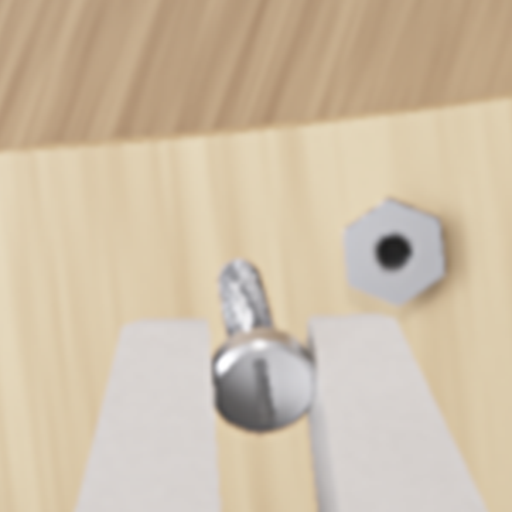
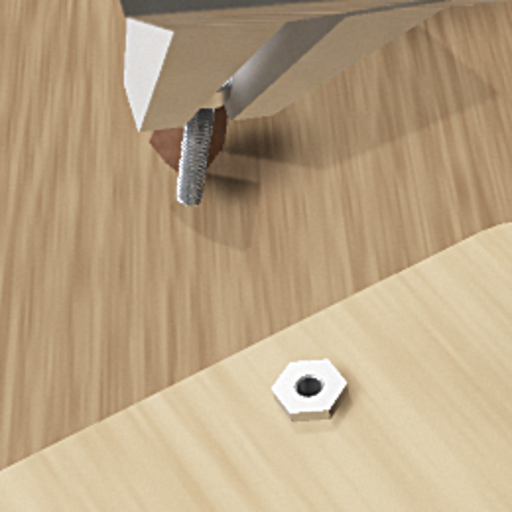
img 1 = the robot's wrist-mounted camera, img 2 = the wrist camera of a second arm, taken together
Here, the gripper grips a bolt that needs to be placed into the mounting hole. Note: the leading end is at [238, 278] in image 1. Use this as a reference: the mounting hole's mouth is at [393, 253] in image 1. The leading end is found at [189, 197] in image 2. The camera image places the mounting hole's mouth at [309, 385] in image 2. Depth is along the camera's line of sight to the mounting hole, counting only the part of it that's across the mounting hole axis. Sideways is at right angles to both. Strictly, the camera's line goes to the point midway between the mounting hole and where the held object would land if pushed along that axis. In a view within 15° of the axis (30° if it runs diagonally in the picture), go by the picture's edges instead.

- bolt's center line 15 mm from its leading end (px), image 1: [257, 359]
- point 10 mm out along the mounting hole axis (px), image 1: [386, 269]
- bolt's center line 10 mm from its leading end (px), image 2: [197, 136]
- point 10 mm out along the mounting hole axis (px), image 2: [299, 340]
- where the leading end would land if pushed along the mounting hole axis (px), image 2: [245, 389]
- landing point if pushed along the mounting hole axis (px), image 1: [307, 215]

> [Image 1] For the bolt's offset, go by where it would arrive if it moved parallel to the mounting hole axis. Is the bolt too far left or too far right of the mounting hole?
left

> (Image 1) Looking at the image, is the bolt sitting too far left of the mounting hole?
Yes

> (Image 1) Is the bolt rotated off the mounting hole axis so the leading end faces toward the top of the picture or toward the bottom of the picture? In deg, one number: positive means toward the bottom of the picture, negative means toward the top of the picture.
-9

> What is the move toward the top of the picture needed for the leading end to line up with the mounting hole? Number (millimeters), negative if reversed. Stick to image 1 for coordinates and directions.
-3.8

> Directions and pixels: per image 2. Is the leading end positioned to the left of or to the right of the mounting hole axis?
left

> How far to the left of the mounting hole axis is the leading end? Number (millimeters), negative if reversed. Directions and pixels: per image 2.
8.6
